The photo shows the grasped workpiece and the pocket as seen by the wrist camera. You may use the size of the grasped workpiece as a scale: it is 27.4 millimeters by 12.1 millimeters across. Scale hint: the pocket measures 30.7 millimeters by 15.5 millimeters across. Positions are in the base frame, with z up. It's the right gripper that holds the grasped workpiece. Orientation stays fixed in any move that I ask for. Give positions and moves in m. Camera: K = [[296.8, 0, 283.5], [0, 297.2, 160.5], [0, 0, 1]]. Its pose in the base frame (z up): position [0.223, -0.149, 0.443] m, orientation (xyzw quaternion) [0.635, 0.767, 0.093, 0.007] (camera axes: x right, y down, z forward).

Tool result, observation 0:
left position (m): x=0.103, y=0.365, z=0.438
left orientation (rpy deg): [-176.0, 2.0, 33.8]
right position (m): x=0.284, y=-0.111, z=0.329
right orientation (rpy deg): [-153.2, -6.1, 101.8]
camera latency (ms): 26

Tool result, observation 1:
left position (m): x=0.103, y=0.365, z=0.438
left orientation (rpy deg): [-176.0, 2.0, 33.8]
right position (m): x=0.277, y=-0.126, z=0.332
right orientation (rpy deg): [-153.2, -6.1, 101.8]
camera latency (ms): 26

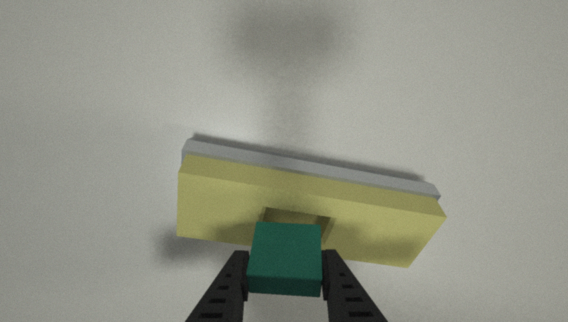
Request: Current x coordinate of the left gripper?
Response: 0.103
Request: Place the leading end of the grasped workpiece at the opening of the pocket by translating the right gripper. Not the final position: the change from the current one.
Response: x=0.000, y=0.004, z=-0.008
